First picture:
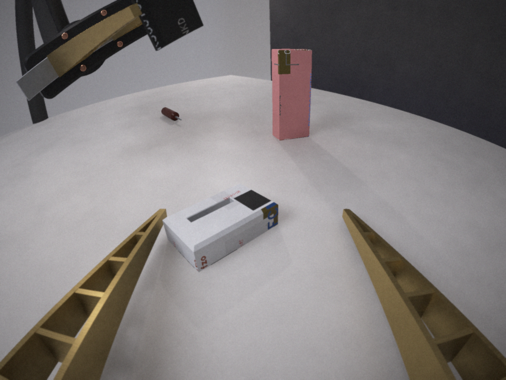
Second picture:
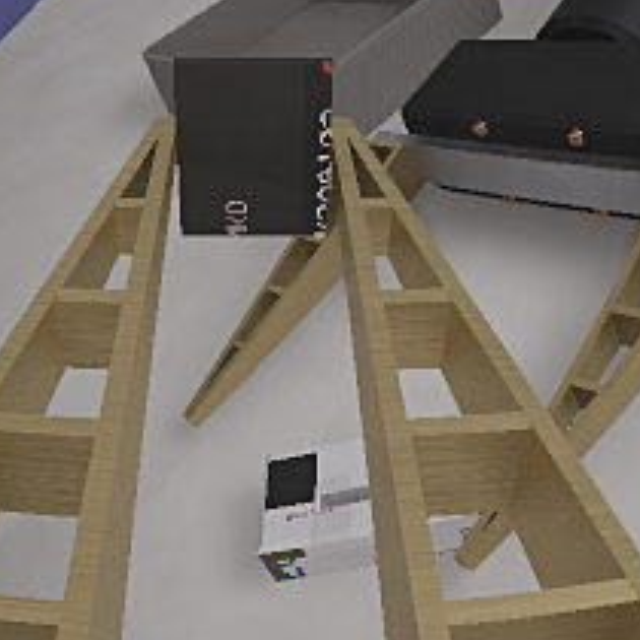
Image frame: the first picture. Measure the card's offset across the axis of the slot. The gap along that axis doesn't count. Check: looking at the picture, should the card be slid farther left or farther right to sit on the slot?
Farther right
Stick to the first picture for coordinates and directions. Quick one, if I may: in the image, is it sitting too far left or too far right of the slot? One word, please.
left
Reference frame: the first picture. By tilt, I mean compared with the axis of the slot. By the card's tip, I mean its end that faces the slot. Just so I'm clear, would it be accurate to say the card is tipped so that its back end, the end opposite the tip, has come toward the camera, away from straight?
Yes
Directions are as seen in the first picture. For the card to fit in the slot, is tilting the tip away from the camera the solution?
No
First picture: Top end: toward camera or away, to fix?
away
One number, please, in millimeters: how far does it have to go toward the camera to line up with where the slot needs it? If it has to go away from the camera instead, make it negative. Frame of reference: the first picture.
+4 mm
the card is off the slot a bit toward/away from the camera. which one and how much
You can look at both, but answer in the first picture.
away, 4 mm
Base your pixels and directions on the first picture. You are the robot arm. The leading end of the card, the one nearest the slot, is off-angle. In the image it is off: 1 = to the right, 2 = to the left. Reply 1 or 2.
1
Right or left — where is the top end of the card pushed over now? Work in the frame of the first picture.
It is pushed over to the left.
